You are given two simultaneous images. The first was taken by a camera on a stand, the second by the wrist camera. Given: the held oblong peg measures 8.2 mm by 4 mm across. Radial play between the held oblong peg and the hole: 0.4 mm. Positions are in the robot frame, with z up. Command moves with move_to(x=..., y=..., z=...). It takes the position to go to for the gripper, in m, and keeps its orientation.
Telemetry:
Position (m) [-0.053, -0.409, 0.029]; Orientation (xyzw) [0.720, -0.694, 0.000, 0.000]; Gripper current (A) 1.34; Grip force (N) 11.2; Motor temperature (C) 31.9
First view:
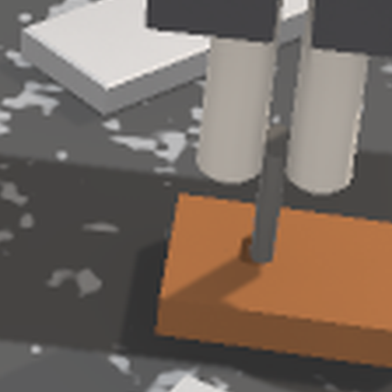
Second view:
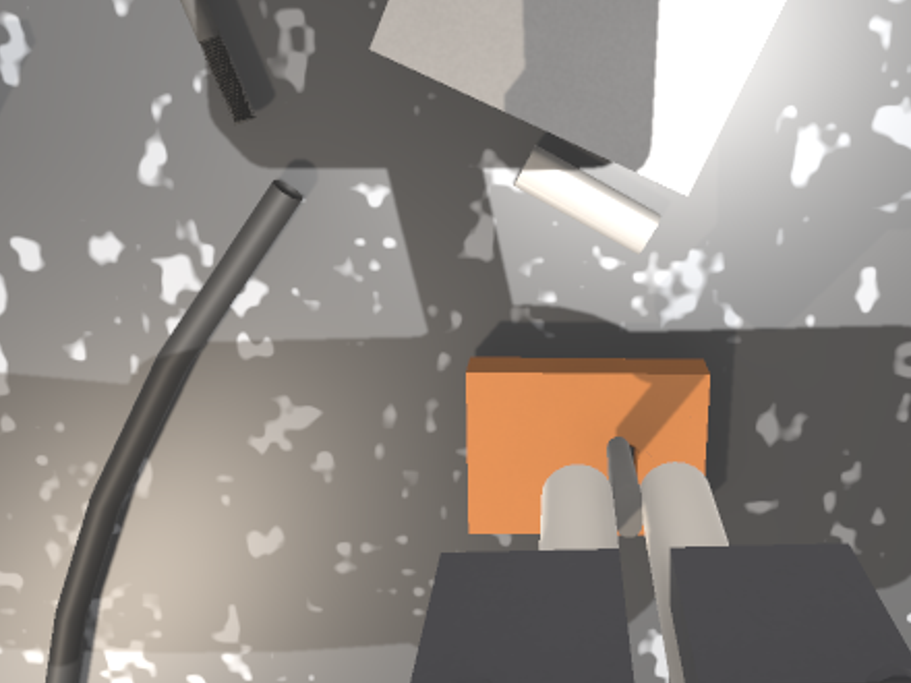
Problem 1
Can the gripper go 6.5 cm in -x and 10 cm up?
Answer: move_to(x=-0.118, y=-0.409, z=0.129)
